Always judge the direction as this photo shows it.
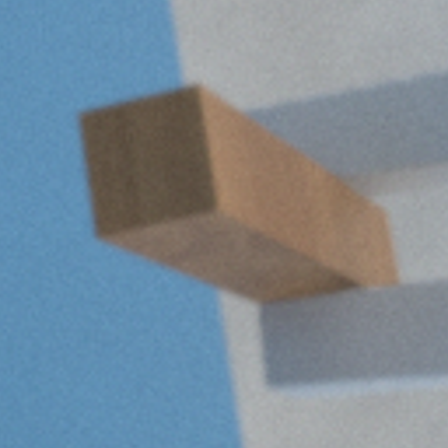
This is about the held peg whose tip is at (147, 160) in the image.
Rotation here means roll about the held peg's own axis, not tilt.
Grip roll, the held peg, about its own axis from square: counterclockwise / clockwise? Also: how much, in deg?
Counterclockwise, 4.4 degrees
